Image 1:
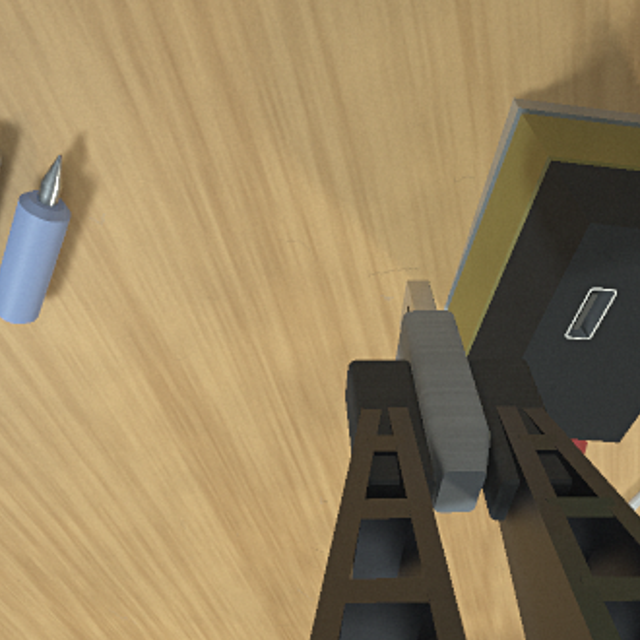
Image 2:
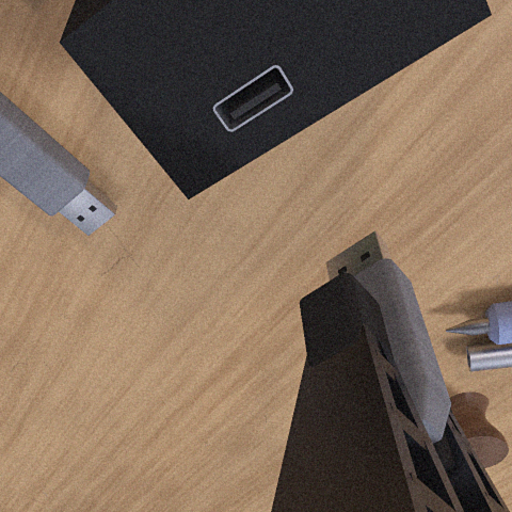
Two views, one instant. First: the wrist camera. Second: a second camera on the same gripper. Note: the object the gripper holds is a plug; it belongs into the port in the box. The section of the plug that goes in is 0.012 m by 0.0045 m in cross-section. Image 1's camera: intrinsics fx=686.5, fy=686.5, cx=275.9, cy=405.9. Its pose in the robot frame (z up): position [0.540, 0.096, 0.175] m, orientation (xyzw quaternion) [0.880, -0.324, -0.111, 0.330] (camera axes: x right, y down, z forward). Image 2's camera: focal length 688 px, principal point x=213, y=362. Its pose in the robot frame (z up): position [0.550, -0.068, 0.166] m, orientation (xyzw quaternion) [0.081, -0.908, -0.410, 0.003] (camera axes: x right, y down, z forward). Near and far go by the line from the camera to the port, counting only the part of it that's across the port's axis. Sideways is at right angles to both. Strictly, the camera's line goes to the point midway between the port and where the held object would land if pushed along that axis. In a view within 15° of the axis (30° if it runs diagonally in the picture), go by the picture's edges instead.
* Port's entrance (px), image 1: x=590, y=314
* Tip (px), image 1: x=413, y=303
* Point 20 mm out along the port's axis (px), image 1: x=624, y=379
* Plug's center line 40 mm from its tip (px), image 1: x=449, y=450
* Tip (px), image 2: x=355, y=252
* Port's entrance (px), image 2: x=252, y=99
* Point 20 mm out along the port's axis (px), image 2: x=259, y=158
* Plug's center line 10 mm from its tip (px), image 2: x=363, y=284
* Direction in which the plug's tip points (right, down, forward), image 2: [-0.01, -0.71, 0.70]
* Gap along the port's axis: 1 mm
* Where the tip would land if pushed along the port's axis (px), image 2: x=354, y=248
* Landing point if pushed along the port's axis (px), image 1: x=412, y=299
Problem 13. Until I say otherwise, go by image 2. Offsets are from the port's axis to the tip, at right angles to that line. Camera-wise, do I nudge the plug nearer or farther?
nearer
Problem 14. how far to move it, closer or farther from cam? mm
closer, 36 mm
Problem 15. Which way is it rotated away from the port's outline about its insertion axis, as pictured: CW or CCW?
CCW
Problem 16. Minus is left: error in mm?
13 mm
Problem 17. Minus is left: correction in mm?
-13 mm
